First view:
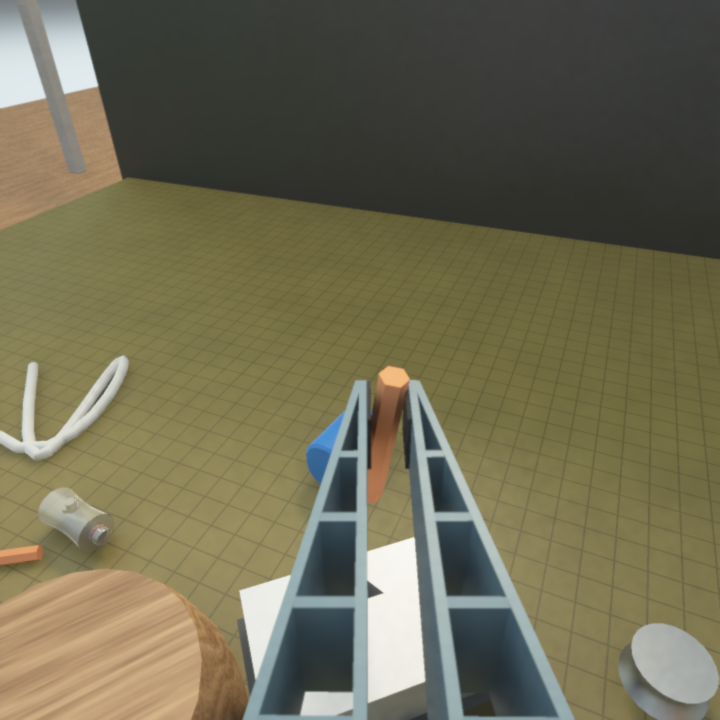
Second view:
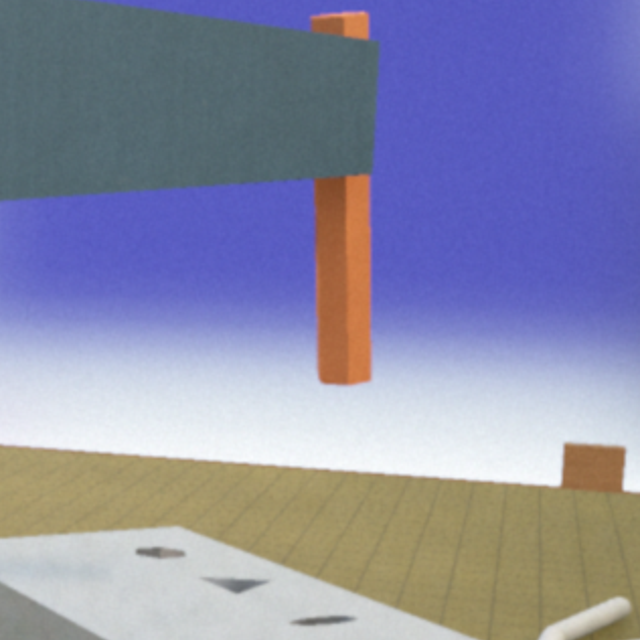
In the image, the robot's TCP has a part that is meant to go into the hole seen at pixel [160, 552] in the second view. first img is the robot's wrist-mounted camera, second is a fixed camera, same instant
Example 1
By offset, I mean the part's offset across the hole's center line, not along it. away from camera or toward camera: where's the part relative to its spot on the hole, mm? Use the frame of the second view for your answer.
toward camera, 16 mm
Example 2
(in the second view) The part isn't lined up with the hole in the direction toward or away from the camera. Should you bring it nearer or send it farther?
Farther
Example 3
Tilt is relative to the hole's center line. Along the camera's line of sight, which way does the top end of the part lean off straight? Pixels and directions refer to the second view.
Toward the camera
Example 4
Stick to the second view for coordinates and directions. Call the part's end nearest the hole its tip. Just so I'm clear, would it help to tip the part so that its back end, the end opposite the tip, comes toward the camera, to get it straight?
No
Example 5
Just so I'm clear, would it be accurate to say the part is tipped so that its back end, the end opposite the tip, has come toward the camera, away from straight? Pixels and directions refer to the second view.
Yes
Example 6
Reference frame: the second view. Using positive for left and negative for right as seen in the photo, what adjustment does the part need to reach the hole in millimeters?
+26 mm
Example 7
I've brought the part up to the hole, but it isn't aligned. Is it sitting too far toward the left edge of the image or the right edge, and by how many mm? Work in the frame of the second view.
The right edge, 26 mm
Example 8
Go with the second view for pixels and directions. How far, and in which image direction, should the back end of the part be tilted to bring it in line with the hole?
4.2° to the right
